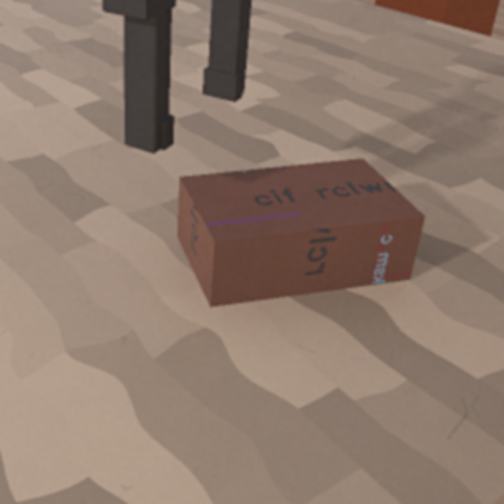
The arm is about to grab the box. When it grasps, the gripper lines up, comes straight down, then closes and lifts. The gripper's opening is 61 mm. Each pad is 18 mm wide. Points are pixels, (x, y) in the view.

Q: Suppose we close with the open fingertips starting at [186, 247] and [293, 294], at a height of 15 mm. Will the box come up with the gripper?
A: No
